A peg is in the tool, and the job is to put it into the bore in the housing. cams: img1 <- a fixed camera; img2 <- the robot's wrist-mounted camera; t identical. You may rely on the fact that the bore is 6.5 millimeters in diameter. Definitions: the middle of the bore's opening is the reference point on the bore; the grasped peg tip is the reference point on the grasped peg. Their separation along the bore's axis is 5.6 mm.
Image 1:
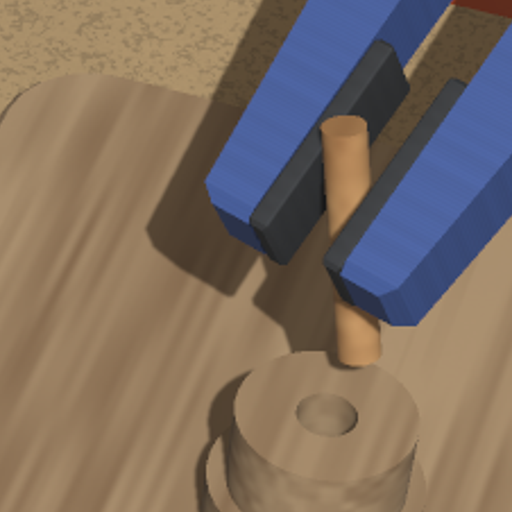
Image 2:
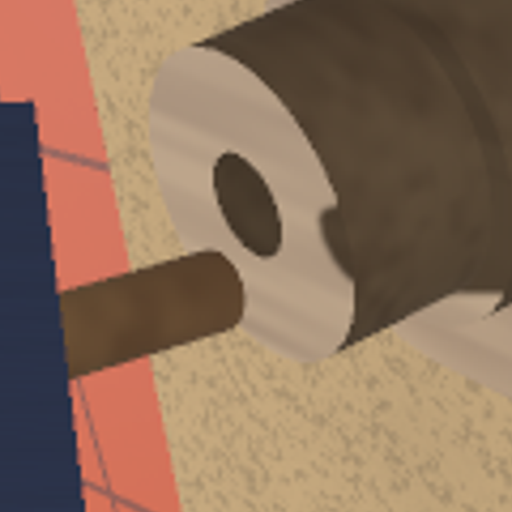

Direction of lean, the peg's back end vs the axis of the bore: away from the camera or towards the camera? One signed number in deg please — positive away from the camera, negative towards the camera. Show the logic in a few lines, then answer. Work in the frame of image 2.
If it were straight, the peg would be seen about 63° from end-on
It's seen about 50° from end-on
Its back end leans 63 - 50 = 13° towards the camera, so its tip points away from the camera
Final answer: -13
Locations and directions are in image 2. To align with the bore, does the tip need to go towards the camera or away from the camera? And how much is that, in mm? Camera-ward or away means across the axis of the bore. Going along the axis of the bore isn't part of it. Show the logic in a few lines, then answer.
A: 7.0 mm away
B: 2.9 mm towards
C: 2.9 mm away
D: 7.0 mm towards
Image 2: tip at (216, 290), bore at (247, 205)
Image 1: tip at (359, 354), bore at (327, 414)
Let g be the gap along the axis, d the offset away from image 2's camera, and s the offset downward in image 2
s ≈ 3.5 mm
In image 2 it looks 3.5 mm out along the axis: 0.88 g + 0.47 d - 0.01 s = 3.5
In image 1 it looks 6.8 mm out along the axis: 0.72 g - 0.65 d + 0.25 s = 6.8
Solving: g = 5.6 mm, d = -2.9 mm
Final answer: C
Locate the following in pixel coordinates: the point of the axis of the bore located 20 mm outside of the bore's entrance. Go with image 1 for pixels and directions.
(350, 274)
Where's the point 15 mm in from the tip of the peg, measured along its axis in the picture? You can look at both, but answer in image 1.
(351, 230)
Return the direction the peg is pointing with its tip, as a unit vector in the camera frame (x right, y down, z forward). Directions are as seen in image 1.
[0.16, 0.83, 0.53]
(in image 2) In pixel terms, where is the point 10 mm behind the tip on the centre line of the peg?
(76, 332)
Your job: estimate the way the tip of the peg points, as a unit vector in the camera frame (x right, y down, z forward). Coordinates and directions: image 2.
[0.79, -0.14, 0.60]
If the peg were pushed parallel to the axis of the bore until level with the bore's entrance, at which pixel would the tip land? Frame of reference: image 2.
(296, 251)
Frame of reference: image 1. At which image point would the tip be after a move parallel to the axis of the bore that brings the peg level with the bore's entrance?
(352, 392)
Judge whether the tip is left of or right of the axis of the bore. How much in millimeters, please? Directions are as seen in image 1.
2.2 mm right
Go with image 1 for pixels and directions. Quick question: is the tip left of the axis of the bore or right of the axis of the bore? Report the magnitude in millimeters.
2.2 mm right
